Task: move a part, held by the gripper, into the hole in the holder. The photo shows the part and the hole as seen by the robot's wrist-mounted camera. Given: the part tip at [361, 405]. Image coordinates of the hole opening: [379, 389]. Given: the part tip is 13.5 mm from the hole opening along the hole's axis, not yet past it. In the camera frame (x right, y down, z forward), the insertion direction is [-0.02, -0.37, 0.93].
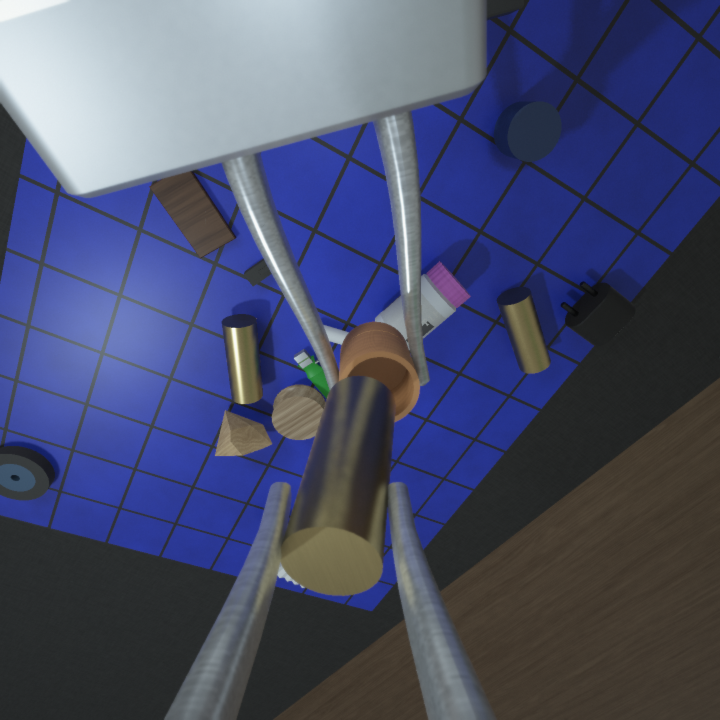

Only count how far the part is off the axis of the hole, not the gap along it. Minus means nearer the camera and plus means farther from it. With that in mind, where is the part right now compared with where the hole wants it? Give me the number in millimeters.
-1.0 mm

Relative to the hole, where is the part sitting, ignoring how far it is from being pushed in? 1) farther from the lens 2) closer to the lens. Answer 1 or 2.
2

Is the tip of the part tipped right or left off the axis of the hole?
right

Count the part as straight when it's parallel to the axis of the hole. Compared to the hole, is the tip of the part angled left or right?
Right.

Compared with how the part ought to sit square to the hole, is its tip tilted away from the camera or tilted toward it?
Toward it

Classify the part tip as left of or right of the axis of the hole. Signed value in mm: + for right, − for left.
-7.1

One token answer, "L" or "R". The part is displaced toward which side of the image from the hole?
L

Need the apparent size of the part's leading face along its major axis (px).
69 px

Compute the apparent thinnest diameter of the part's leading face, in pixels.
56 px

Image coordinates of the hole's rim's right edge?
[413, 386]

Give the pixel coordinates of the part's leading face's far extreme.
[364, 432]

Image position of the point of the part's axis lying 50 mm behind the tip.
[339, 518]

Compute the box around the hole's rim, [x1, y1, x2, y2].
[344, 357, 413, 420]

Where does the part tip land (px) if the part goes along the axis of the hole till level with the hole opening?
[360, 388]

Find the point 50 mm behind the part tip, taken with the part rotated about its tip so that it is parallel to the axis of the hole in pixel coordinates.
[365, 497]

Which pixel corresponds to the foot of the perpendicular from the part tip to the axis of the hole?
[381, 406]
